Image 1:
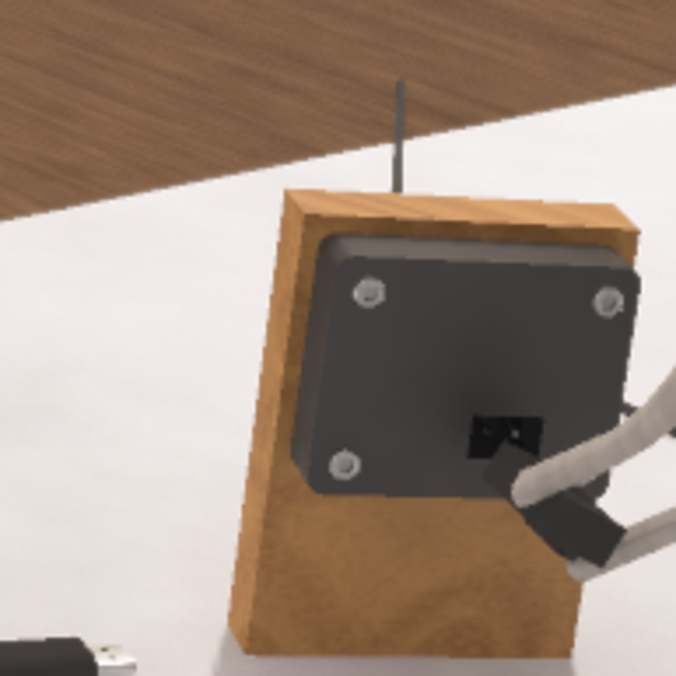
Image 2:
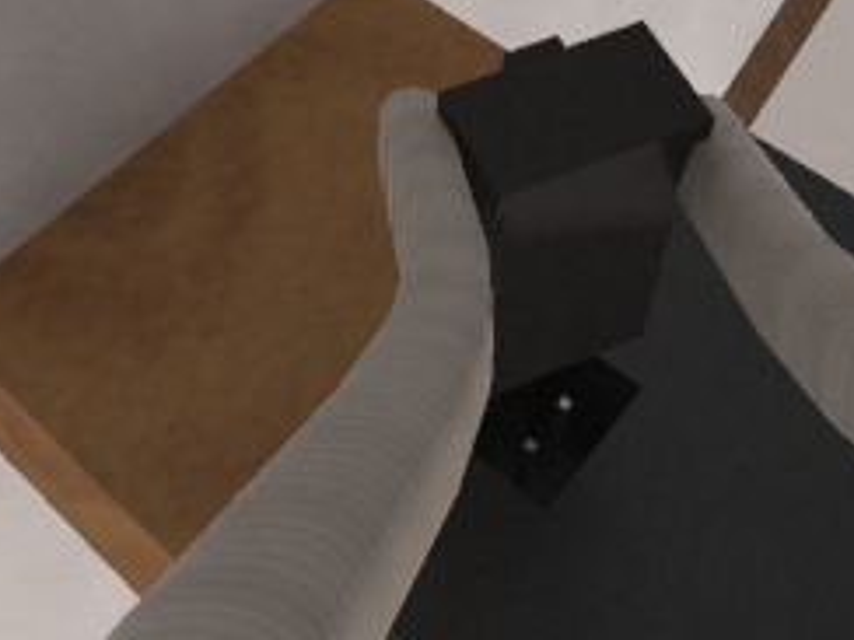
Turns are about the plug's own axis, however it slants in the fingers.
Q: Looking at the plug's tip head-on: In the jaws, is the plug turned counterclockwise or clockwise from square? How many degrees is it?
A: Clockwise, 21°
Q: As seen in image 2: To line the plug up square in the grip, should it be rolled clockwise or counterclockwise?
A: Clockwise
